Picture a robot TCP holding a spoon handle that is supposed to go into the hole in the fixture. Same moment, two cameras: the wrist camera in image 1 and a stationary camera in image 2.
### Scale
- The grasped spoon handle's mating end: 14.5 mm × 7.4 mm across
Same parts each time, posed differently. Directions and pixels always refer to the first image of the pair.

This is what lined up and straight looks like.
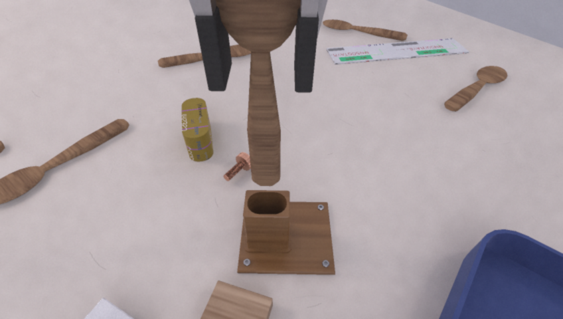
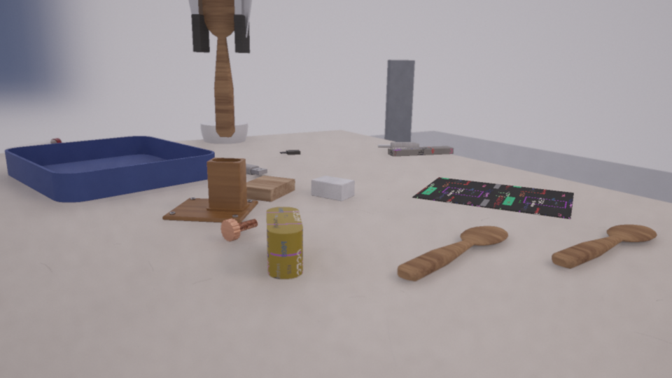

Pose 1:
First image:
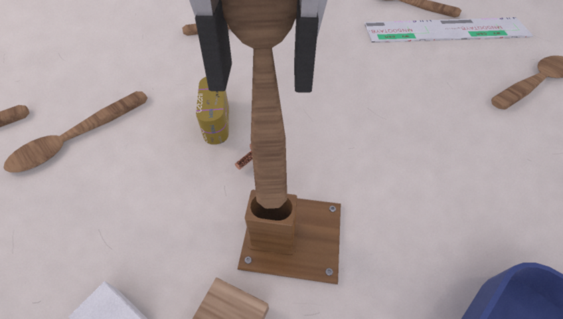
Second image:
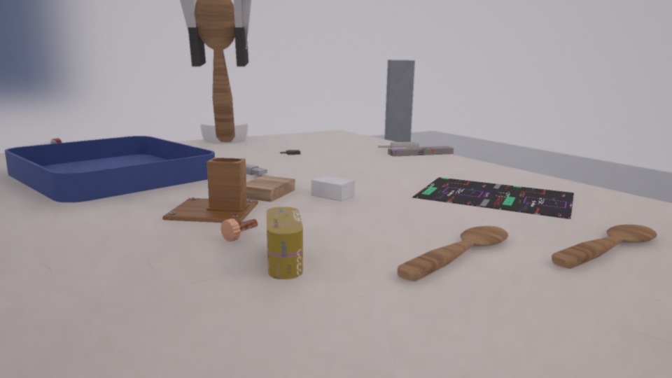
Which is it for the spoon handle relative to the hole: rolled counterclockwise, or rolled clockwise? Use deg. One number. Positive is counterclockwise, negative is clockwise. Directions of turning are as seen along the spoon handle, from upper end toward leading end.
11.1

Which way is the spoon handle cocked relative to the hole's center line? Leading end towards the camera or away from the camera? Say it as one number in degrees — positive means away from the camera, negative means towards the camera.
-21.4

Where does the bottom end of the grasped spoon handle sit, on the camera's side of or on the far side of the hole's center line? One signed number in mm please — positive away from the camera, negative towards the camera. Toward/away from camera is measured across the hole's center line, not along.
-6.5

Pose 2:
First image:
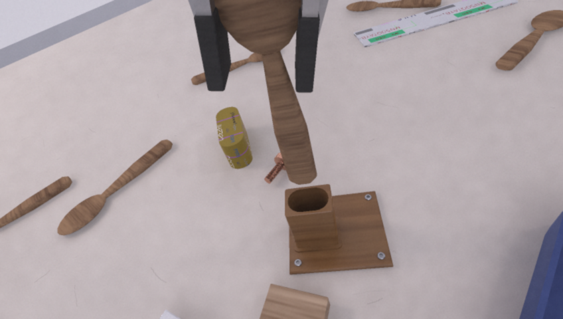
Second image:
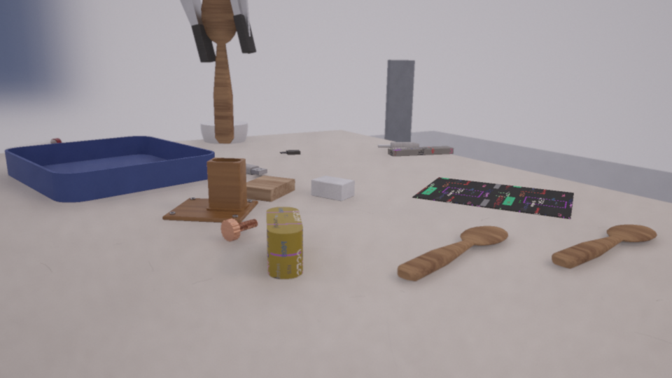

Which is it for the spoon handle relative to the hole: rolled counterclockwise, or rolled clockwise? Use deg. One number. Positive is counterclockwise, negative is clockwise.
0.0

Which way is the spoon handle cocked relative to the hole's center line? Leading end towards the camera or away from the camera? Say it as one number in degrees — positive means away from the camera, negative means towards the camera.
0.4

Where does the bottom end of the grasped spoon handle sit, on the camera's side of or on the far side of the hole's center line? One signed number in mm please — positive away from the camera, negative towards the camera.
2.2

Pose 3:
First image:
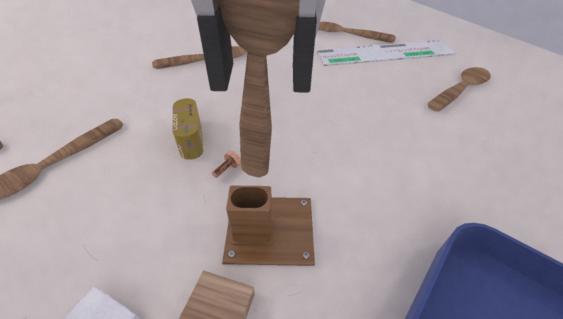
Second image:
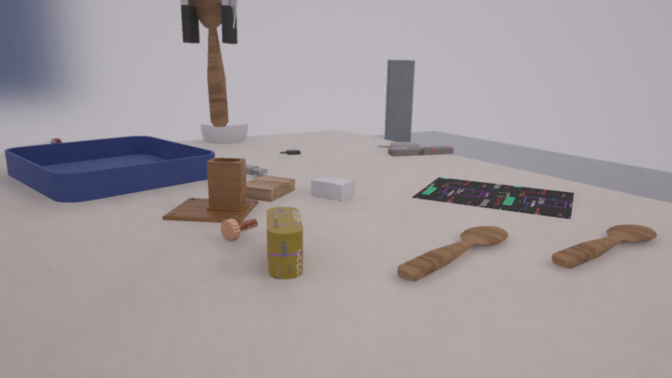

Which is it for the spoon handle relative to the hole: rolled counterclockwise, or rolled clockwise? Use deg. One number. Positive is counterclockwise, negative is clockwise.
-13.7

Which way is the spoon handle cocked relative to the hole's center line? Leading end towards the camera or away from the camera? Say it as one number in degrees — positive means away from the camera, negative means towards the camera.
6.3

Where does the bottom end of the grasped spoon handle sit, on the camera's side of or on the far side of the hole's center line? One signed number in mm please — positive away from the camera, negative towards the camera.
-3.0

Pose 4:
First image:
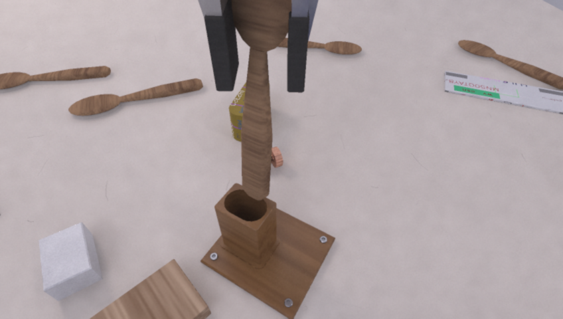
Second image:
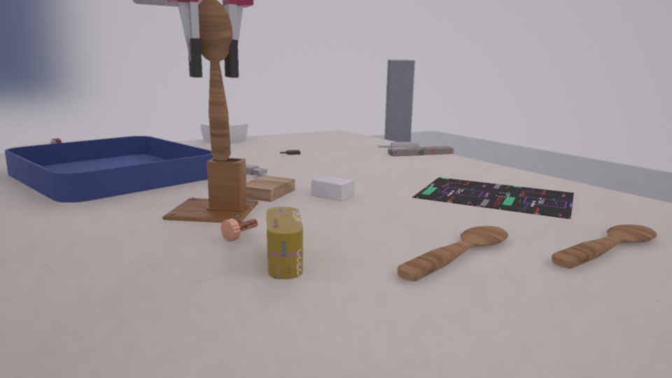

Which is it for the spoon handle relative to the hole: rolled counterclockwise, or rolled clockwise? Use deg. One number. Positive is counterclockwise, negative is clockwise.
-1.0

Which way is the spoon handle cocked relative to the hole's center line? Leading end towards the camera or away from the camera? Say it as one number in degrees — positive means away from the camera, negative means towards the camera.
-7.5

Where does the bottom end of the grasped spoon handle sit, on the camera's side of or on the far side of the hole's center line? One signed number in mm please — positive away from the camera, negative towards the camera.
3.8
